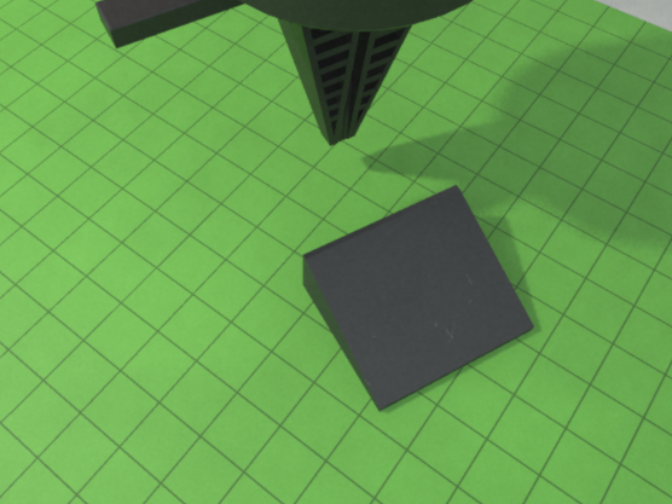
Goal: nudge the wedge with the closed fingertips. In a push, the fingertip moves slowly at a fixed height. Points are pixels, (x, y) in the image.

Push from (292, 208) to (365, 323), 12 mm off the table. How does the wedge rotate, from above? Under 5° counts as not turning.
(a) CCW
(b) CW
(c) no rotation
a
